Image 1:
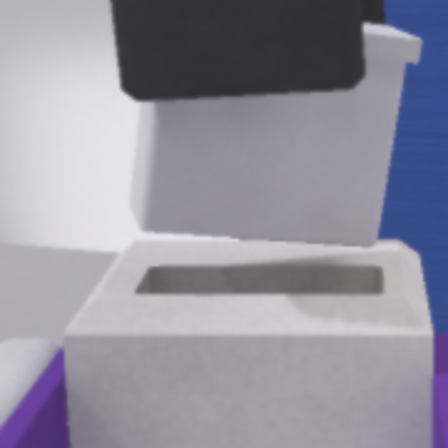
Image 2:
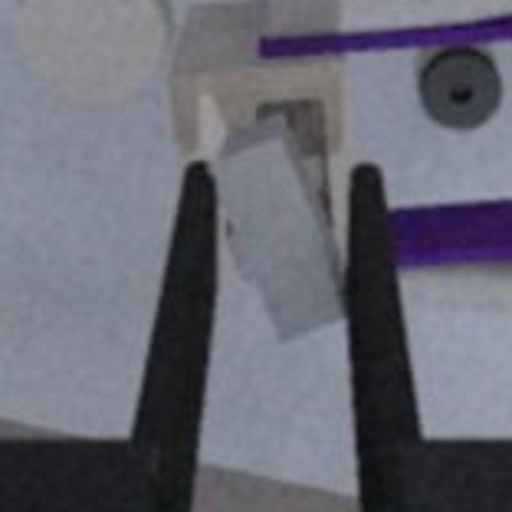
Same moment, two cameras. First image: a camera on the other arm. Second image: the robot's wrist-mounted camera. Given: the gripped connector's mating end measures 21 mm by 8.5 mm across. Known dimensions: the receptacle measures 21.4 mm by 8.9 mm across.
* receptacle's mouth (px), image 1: (262, 279)
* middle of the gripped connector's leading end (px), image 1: (252, 227)
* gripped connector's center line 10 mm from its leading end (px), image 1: (267, 116)
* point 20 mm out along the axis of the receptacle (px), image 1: (257, 51)
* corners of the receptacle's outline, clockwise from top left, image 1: (149, 265), (383, 265), (385, 295), (132, 295)
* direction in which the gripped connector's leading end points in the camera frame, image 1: [-0.15, 0.96, 0.25]
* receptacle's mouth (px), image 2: (295, 175)
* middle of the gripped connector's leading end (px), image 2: (283, 197)
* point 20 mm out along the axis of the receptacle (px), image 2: (298, 243)
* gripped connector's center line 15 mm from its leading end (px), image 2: (281, 231)
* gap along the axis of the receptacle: 4 mm
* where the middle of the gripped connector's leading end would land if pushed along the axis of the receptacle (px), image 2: (283, 183)
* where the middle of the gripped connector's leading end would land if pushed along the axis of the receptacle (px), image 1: (253, 274)
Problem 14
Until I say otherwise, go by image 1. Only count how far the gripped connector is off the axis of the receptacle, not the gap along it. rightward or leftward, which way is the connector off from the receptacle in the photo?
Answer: leftward
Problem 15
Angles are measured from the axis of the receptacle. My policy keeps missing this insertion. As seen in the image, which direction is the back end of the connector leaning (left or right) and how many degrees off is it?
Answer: Right, 9 degrees
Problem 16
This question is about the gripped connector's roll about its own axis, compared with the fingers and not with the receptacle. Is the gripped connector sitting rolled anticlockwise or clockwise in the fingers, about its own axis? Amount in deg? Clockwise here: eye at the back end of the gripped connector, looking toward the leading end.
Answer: anticlockwise, 23 degrees
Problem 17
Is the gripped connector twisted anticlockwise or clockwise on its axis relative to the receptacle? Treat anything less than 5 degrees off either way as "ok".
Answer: anticlockwise
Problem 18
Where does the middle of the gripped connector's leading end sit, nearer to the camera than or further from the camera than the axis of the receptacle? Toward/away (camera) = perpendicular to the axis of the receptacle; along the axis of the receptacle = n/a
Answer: further
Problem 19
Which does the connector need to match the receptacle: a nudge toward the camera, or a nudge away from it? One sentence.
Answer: It needs a nudge toward the camera.
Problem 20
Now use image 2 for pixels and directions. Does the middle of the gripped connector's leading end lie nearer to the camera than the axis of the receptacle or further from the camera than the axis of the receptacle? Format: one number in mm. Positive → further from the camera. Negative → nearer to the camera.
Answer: +1
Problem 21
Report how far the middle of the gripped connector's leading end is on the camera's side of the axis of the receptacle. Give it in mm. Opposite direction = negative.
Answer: -1
